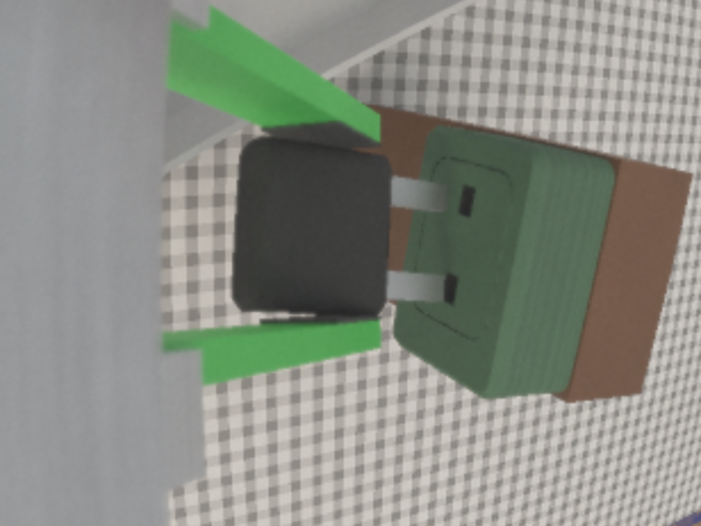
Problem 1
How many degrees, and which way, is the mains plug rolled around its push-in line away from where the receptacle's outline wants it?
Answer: 17° counterclockwise.
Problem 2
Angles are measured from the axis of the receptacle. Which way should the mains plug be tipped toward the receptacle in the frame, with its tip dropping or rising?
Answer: rising
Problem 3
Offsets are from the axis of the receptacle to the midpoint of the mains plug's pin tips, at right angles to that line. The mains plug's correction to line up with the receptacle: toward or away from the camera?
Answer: Toward
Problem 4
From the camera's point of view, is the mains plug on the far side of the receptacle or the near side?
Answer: The far side
